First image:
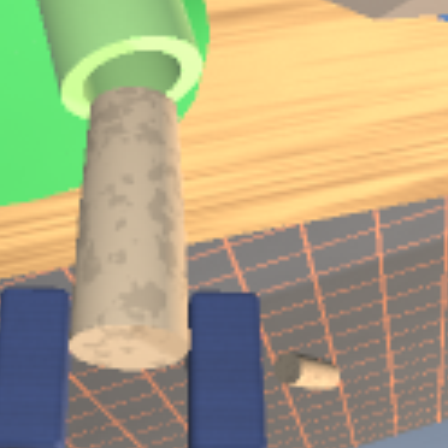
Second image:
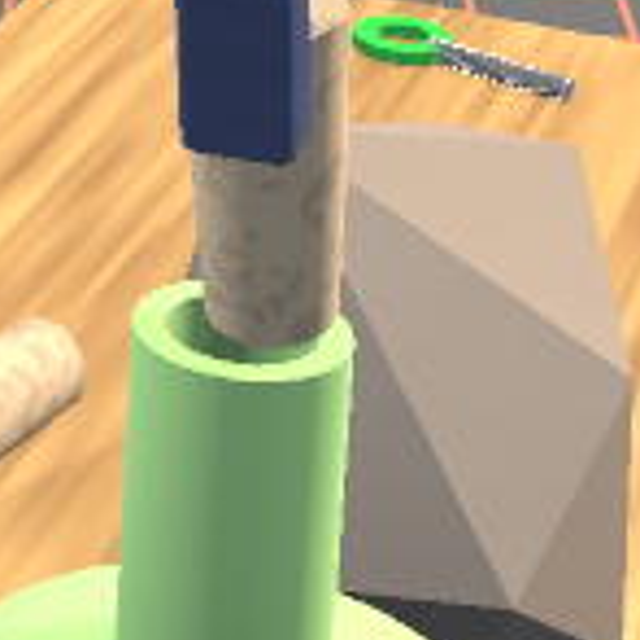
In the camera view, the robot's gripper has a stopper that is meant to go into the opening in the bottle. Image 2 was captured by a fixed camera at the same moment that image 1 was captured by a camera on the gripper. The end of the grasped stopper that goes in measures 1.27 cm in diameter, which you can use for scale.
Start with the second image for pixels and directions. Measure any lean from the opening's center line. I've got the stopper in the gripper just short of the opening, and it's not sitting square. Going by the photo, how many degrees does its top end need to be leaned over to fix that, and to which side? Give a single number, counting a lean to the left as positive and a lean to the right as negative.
-4°
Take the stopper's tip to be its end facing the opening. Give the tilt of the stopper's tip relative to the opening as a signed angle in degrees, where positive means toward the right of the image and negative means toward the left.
+4°
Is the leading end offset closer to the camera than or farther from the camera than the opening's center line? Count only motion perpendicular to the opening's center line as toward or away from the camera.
closer
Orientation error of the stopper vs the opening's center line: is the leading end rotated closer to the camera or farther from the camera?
farther
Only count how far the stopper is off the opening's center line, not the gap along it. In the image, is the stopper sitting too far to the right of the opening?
Yes
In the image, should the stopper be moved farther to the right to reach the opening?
No
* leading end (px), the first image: [133, 111]
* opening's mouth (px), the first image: [132, 80]
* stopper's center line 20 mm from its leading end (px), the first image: [130, 255]
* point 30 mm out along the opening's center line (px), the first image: [195, 298]
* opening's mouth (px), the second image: [242, 328]
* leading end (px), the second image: [270, 303]
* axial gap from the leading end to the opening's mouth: 3.0 mm
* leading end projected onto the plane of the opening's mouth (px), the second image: [268, 336]
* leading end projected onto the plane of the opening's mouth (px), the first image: [128, 91]
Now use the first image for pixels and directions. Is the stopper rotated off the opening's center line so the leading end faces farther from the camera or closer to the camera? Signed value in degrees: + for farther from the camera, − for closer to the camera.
3
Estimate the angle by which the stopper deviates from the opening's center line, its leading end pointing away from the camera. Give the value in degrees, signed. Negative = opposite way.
3
